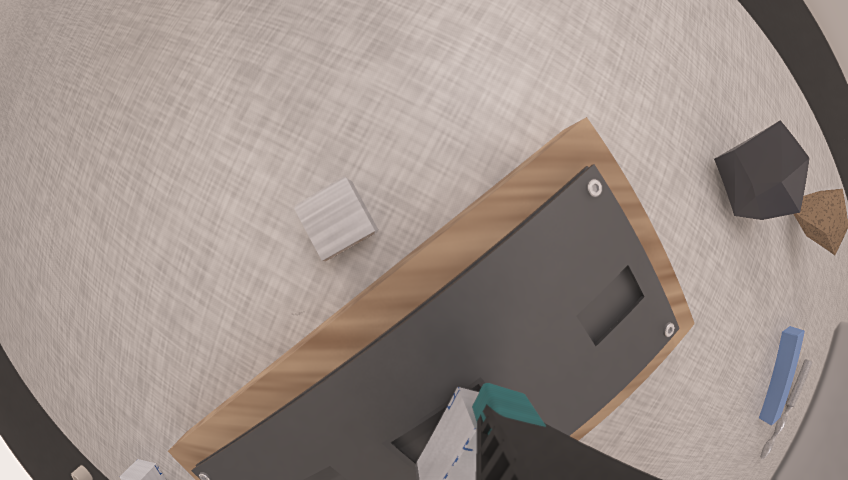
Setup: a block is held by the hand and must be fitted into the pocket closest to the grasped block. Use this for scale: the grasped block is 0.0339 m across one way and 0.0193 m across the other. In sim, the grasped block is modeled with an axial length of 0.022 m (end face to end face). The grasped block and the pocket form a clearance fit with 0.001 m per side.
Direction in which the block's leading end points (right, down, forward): [-0.10, -0.09, 0.99]
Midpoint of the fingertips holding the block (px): [465, 460]
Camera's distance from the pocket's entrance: 11.4 cm
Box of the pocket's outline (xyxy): [390, 384, 514, 476]
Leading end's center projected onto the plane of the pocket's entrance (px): [461, 430]
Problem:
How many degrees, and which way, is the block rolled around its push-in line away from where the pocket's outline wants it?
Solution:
29° counterclockwise.
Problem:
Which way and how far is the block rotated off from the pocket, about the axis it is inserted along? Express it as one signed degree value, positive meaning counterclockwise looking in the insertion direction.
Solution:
+29°
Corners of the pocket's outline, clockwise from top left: [390, 444], [478, 384], [514, 423], [430, 476]
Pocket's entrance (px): [453, 435]
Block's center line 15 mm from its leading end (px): [473, 465]
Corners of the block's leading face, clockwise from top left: [458, 387], [509, 400], [465, 472], [416, 463]
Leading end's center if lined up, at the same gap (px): [454, 440]
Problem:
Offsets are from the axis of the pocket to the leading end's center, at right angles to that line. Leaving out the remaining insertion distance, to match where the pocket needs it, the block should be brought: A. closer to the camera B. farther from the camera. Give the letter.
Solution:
B
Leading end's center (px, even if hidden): [462, 434]
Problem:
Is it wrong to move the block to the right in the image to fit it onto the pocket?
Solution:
Yes
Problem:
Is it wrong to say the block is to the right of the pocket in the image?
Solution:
No
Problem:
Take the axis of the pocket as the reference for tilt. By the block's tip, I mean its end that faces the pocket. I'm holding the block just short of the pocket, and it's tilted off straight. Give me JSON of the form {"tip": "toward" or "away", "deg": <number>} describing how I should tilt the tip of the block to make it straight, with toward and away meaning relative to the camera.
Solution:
{"tip": "away", "deg": 2}
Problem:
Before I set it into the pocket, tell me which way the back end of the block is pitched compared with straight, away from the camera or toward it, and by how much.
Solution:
Away from the camera by 2°
